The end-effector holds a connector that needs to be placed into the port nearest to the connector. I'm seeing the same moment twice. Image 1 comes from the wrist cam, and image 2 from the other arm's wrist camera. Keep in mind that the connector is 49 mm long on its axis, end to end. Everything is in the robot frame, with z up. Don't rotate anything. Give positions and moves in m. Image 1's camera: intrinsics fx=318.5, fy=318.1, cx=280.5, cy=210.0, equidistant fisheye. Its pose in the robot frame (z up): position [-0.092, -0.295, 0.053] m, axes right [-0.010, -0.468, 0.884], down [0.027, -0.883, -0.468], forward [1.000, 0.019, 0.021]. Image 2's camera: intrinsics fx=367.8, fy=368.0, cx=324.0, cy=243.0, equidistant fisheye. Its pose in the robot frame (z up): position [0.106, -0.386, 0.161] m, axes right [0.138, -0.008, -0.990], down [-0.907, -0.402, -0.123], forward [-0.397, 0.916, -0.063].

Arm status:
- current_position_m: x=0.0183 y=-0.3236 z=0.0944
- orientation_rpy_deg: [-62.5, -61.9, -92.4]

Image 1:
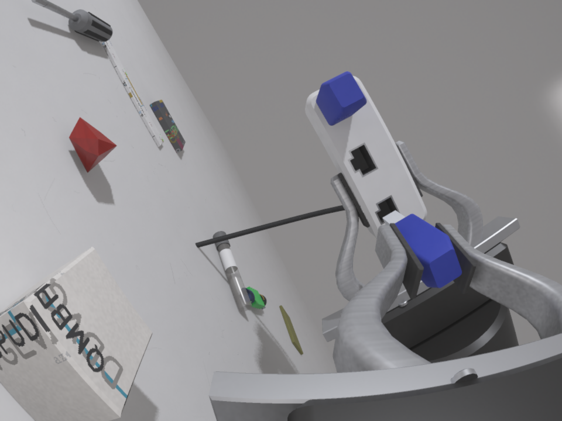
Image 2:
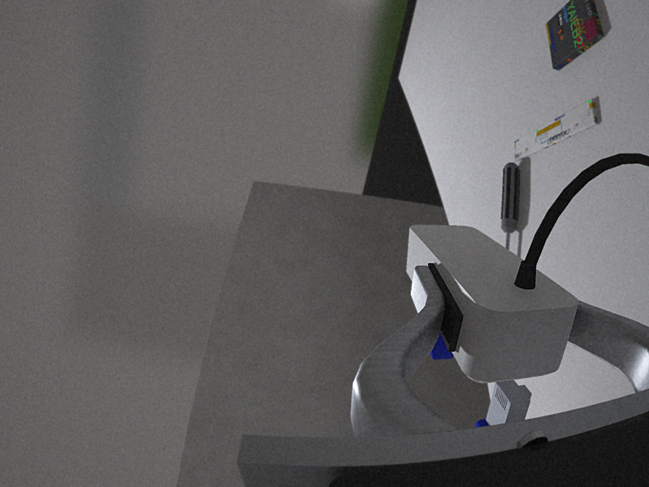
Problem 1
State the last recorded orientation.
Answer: [-62.5, -61.9, -92.4]

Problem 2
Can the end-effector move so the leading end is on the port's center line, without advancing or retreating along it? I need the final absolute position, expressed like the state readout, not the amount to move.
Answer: x=0.0175 y=-0.3207 z=0.0973
